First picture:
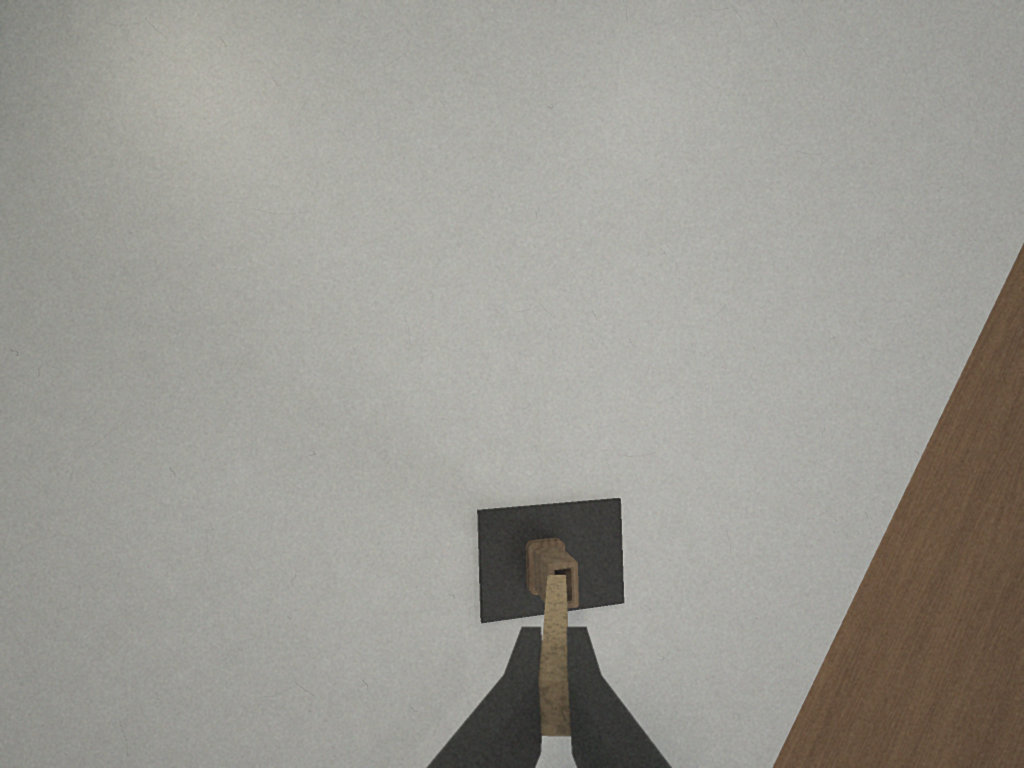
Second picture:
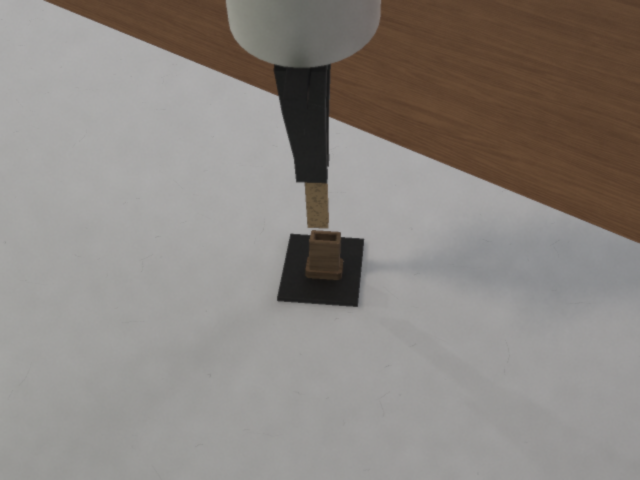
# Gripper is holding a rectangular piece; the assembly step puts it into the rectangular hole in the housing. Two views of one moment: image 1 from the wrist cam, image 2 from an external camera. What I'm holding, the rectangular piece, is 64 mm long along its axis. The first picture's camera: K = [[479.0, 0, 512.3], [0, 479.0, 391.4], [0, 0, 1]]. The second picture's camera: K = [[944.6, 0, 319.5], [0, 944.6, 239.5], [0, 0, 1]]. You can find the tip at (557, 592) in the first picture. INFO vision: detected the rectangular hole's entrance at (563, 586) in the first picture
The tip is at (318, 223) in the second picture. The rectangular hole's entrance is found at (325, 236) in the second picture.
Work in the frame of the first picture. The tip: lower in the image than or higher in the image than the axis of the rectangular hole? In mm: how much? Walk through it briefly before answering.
Tip at (557, 592), rectangular hole at (563, 586)
Gap along the axis ≈ 13.3 mm
Pushed straight in, it lands at (546, 578)
Its miss has a component of 9.3 px up in the image
Scale that way ≈ 2.66 px/mm
Offset = 9.3 / 2.66 = 3.5 mm
So: 3.5 mm higher

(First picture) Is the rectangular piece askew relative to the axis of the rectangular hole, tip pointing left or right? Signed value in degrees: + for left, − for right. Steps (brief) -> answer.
Tip at (557, 592)
50 mm back along its center line: (555, 672)
If it were straight, that would be at (622, 670)
The difference has a component of 62.8 px left
At about 3.82 px/mm, that's 62.8 / 3.82 = 16.4 mm
Its tail end leans asin(16.4 / 50) = 19° that way, so its tip points right
So: -19

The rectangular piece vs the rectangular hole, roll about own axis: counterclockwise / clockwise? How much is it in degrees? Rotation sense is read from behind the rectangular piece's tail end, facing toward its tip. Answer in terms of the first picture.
1° counterclockwise
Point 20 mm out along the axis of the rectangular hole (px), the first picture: (583, 608)
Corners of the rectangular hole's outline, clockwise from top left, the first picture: (554, 570), (571, 568), (572, 601), (555, 603)
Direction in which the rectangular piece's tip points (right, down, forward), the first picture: [0.10, 0.02, 0.99]
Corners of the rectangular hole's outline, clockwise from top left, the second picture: (315, 232), (336, 233), (335, 240), (314, 238)
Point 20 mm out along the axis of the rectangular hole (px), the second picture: (326, 207)
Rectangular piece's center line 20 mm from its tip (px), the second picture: (317, 202)
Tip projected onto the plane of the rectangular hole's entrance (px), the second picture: (317, 242)

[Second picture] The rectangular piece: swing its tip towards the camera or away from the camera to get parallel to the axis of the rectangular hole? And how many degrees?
19° towards

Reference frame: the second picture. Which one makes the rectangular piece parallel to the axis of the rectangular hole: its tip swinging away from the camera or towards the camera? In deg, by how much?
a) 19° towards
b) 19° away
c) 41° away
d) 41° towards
a
